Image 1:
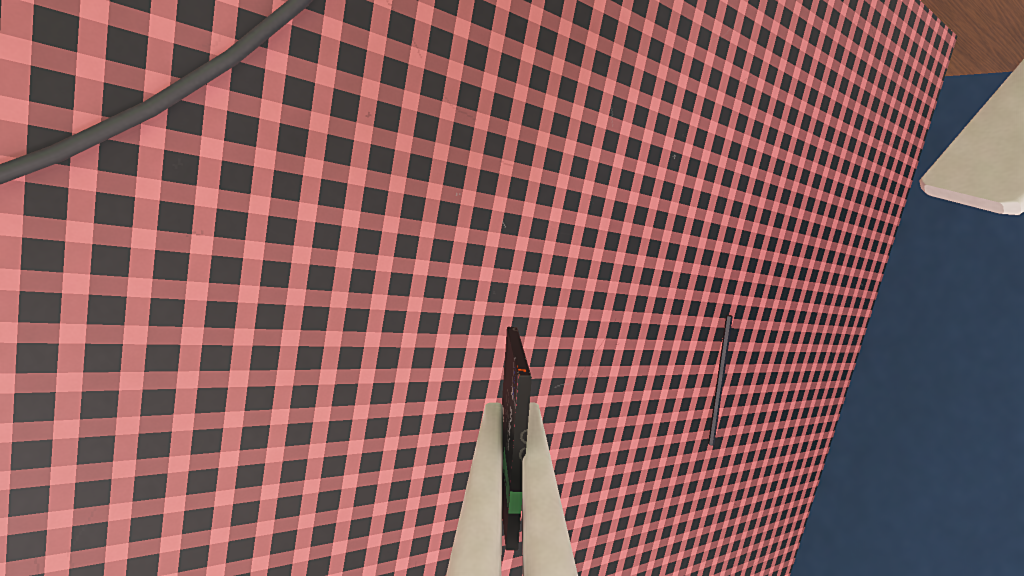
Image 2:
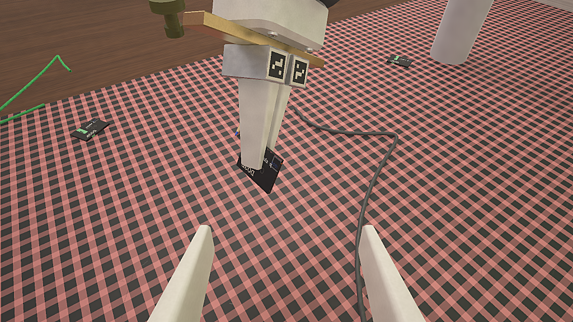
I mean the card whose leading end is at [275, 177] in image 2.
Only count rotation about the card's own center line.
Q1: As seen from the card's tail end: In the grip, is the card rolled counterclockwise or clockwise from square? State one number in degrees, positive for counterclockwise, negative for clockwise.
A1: -5
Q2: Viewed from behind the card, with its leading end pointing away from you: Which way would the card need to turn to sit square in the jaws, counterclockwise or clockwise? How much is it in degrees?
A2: 5° counterclockwise
